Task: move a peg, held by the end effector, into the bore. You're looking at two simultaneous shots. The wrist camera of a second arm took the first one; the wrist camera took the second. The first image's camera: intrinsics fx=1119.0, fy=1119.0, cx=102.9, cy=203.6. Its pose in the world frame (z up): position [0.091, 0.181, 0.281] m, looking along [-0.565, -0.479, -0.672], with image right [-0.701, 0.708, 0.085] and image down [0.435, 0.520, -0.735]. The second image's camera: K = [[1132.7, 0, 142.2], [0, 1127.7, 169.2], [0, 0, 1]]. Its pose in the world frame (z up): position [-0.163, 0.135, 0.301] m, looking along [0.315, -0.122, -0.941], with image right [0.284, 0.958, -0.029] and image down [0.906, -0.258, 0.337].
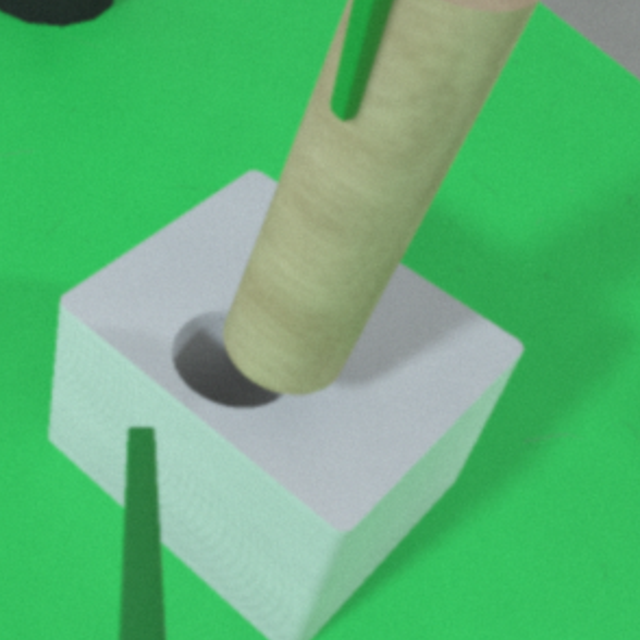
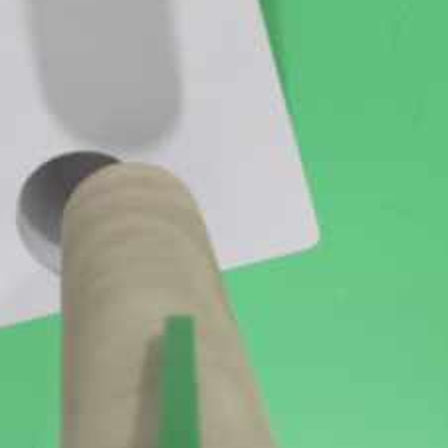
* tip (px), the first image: (284, 342)
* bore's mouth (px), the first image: (234, 357)
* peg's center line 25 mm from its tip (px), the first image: (314, 276)
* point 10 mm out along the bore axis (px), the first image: (240, 331)
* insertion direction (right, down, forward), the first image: [-0.09, 0.74, 0.67]
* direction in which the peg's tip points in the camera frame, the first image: [-0.16, 0.68, 0.71]
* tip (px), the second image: (132, 228)
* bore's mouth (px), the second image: (85, 217)
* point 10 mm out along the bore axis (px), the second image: (82, 234)
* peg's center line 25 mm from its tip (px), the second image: (139, 275)
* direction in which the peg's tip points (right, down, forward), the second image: [-0.06, -0.31, 0.95]
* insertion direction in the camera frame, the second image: [0.03, -0.34, 0.94]
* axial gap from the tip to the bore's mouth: 15.8 mm
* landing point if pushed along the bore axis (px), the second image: (134, 201)
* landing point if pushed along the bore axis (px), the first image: (271, 383)
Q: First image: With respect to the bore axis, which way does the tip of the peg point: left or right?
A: left
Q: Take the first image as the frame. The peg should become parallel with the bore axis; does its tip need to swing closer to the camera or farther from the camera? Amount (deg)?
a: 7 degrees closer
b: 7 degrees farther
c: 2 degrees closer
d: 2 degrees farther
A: c
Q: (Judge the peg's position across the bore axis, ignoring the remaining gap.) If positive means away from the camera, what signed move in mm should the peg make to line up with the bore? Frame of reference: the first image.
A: +4.8 mm
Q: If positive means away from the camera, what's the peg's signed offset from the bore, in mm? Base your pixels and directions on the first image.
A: -4.8 mm
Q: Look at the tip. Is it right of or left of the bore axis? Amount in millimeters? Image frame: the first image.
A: 10.8 mm right
